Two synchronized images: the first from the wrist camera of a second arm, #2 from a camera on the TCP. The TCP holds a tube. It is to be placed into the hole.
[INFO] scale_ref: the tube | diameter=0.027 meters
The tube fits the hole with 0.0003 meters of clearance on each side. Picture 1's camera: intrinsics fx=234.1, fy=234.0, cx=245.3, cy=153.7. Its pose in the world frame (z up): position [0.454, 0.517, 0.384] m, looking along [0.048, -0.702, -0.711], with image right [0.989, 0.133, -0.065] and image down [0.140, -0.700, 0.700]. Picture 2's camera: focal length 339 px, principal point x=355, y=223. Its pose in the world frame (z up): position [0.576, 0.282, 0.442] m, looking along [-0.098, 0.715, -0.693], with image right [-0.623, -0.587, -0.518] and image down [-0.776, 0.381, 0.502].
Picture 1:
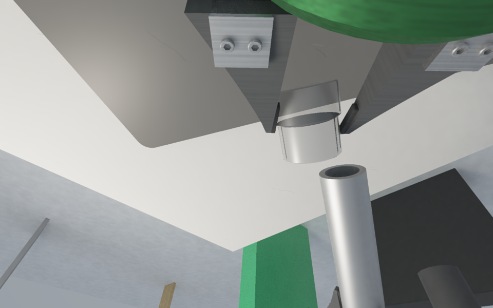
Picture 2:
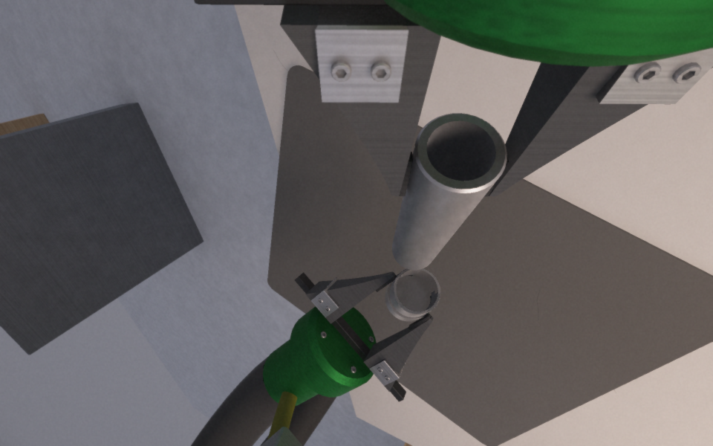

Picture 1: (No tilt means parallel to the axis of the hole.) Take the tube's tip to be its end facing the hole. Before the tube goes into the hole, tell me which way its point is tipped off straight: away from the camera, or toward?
Away
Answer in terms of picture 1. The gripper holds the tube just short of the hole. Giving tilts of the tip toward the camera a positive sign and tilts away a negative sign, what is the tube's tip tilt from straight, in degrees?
-4°
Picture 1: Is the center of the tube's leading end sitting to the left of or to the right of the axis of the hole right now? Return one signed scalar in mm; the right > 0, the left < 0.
15.3
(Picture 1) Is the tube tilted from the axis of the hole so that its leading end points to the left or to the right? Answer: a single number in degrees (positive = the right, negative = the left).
-3
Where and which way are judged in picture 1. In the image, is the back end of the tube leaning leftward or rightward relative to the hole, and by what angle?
Rightward, 3°
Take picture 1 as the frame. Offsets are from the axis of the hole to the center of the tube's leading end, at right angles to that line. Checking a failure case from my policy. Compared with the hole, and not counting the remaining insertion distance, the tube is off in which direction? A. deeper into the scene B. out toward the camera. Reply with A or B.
A
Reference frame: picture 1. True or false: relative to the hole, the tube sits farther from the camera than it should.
True
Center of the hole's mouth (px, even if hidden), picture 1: x=311, y=153
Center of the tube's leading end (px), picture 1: x=341, y=171
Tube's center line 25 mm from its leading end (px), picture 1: x=347, y=208
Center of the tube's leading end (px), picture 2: x=413, y=248
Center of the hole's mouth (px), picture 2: x=417, y=290
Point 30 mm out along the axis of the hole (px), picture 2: x=427, y=281
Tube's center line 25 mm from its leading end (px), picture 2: x=419, y=237
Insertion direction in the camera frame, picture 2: [-0.03, 0.35, 0.94]
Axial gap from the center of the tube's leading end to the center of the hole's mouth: 18.9 mm
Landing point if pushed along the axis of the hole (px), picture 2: x=408, y=256
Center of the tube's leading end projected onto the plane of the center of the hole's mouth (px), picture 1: x=338, y=141
